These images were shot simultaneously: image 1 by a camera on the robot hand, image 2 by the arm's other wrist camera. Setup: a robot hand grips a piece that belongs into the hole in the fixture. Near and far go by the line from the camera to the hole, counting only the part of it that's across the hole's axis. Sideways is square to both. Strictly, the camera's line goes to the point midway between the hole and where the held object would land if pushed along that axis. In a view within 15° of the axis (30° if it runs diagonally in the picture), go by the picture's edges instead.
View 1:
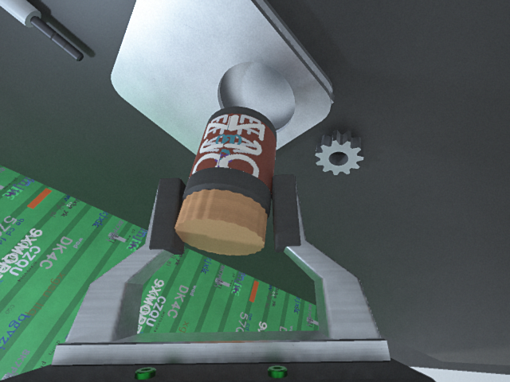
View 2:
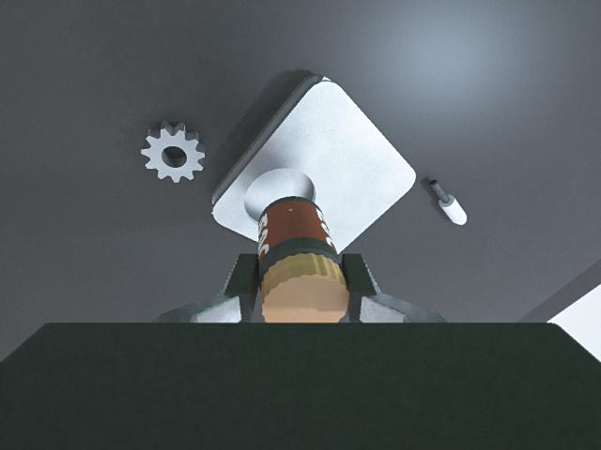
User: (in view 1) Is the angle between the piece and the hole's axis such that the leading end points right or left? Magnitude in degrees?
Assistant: Left, 10°

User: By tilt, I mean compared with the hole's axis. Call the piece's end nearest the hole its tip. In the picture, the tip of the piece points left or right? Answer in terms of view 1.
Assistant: left

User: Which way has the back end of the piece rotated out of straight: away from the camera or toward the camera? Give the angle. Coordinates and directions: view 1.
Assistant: Away from the camera, 2°

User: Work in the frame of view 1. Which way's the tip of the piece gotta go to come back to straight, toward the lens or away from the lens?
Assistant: Away

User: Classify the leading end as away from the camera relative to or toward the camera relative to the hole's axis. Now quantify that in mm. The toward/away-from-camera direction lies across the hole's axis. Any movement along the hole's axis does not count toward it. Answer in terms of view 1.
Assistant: Away, 2.2 mm

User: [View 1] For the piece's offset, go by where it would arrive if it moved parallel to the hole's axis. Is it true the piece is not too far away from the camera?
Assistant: No
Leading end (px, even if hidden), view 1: [242, 133]
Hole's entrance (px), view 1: [255, 103]
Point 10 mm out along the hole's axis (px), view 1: [250, 113]
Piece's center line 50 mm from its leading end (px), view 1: [224, 217]
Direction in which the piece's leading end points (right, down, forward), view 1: [0.12, -0.83, 0.55]
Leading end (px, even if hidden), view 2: [291, 223]
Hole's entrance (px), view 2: [281, 201]
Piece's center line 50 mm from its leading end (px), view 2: [303, 288]
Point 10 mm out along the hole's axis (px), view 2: [284, 210]
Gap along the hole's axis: 26.0 mm
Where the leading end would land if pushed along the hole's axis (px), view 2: [281, 198]
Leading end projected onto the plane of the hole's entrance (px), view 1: [255, 107]
